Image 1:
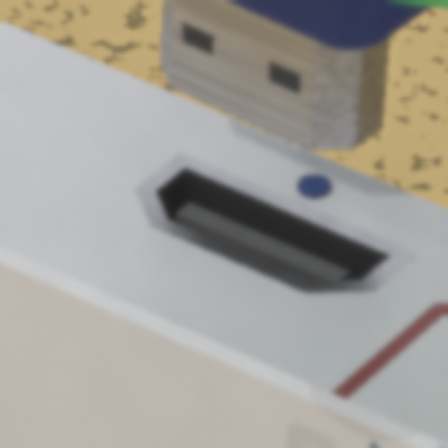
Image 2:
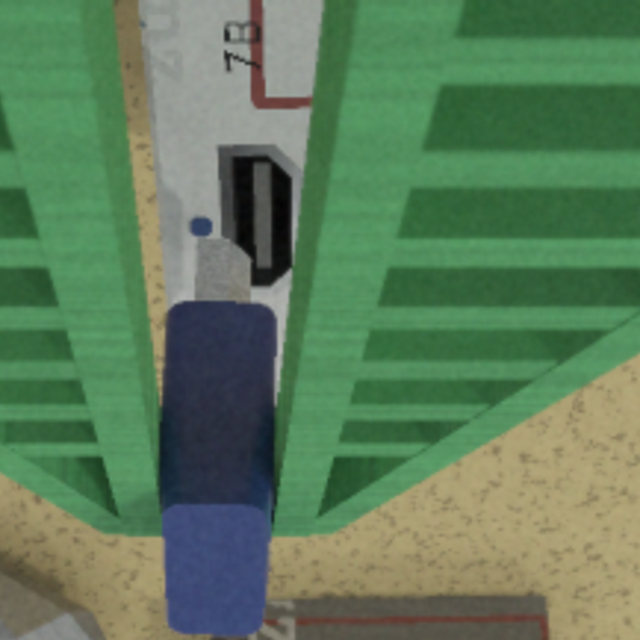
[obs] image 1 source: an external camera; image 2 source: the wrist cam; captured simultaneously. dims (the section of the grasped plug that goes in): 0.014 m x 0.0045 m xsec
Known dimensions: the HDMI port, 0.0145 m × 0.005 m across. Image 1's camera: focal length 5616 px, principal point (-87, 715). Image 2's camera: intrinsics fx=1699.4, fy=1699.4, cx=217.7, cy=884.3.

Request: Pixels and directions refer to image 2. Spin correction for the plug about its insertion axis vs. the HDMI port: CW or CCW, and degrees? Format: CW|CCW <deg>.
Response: CCW 2
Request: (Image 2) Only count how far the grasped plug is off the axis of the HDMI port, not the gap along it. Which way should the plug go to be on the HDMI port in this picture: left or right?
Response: right
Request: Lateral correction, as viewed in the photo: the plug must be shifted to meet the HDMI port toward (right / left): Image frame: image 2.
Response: Right
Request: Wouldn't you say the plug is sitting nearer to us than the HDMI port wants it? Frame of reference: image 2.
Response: No
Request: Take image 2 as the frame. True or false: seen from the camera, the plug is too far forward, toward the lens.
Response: False
